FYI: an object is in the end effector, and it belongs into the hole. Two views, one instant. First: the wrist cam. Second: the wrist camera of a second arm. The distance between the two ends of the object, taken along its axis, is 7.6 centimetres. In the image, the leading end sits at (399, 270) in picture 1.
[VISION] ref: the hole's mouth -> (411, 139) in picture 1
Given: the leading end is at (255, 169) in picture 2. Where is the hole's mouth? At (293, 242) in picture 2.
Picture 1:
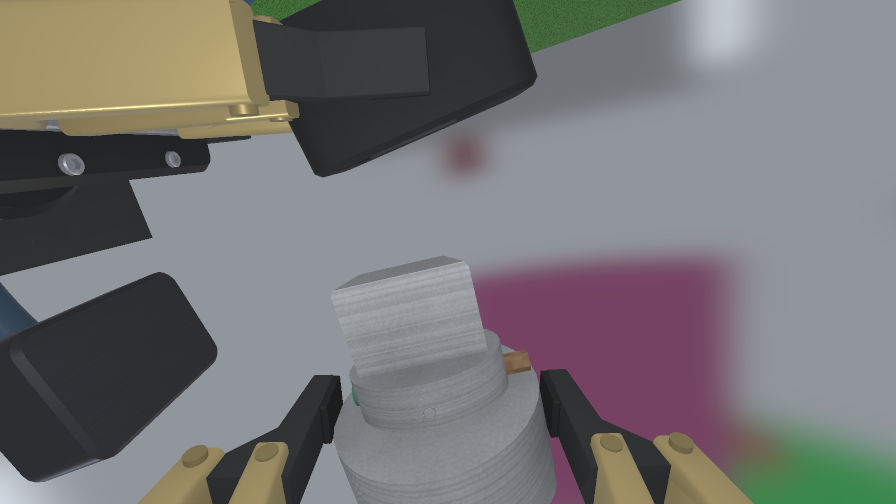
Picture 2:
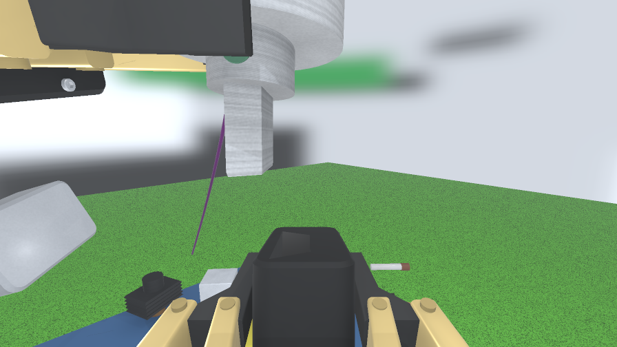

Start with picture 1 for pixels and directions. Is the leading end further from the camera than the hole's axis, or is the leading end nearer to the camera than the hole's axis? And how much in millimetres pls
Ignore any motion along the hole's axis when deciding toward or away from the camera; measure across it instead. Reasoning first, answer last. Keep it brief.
Picture 1: leading end at (399, 270), hole at (411, 139)
Picture 2: leading end at (255, 169), hole at (293, 242)
Let g be the gap along the axis, d the offset away from picture 1's camera, and s the offset to the right in picture 1
s ≈ -16.7 mm
In picture 1 it looks 27.9 mm out along the axis: 1.0 g + 0.04 d = 27.9
In picture 2 it looks -12.9 mm across the axis (right is positive): 0.98 d + 0.2 s = -12.9
Solving: g = 28.3 mm, d = -9.8 mm
Final answer: nearer, 9.8 mm
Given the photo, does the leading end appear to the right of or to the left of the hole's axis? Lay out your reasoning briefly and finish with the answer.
Leading end at (399, 270), hole at (411, 139)
Gap along the axis ≈ 28.4 mm
Pushed straight in, it lands at (348, 164)
Its miss has a component of 67.2 px to the left
Scale that way ≈ 4.03 px/mm
Offset = 67.2 / 4.03 = 16.7 mm
Final answer: left
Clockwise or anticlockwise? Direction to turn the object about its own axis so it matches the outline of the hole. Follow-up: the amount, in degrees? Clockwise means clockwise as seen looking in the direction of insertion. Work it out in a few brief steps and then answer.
Across its leading end, its midline runs from (338, 284) to (461, 256)
Matched to the hole, that would run from (338, 284) to (461, 256)
So it's rolled about 0°
Final answer: 0°
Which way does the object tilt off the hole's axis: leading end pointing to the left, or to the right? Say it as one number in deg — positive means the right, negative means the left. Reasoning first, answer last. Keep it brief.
Leading end at (399, 270)
50 mm back along its center line: (444, 427)
If it were straight, that would be at (472, 421)
The difference has a component of 28.0 px to the left
At about 3.47 px/mm, that's 28.0 / 3.47 = 8.1 mm
Its back end leans asin(8.1 / 50) = 9° that way, so its leading end points to the right
Final answer: 9
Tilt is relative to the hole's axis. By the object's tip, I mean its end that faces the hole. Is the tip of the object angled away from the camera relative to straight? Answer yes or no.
no
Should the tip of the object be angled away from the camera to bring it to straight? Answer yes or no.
yes
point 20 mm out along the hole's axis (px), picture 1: (441, 209)
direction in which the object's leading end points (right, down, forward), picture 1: [-0.23, -0.93, -0.28]
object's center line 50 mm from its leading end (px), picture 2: (253, 10)
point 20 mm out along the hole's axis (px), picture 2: (293, 191)
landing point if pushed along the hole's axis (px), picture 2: (255, 253)
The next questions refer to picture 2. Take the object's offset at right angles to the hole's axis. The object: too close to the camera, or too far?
Too close
